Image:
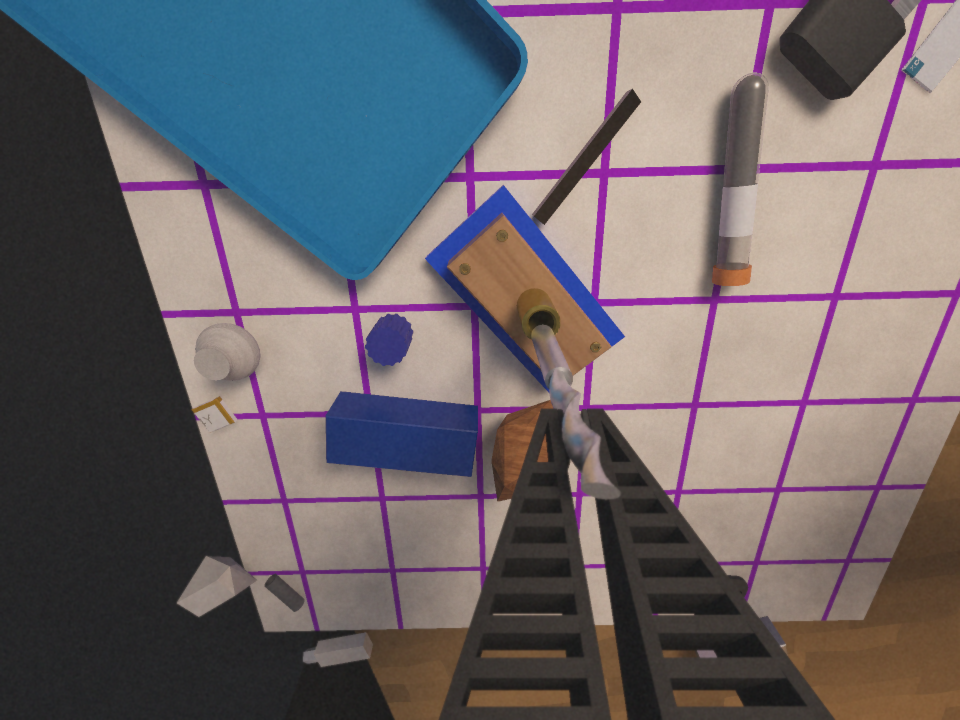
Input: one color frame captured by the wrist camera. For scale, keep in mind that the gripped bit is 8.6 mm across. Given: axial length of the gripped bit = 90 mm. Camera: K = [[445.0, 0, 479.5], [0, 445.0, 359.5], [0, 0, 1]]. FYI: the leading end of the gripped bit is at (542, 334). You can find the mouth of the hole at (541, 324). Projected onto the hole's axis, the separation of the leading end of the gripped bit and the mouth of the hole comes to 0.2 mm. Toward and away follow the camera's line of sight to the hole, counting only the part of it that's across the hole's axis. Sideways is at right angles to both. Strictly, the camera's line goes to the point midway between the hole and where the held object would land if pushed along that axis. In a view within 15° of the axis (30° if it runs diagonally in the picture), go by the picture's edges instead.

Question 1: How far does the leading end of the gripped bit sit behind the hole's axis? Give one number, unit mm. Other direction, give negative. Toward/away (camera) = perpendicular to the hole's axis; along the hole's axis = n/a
4.0

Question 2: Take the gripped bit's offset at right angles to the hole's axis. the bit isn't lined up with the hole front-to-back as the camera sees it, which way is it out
back, away from the camera

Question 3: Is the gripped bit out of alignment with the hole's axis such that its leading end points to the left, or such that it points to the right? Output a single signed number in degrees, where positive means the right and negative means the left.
0

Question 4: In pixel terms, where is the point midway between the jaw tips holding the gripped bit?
(570, 414)

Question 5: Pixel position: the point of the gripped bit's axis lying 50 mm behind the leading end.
(565, 396)

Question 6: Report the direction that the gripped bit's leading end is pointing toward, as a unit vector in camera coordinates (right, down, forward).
[0.00, -0.40, 0.92]

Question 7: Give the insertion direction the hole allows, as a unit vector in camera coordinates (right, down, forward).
[0.00, -0.40, 0.92]

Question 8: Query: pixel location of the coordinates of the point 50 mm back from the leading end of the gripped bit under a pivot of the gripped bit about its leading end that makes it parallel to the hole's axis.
(565, 395)

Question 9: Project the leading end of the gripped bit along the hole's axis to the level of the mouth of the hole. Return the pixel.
(541, 334)

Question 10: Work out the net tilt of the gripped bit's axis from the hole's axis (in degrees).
0°
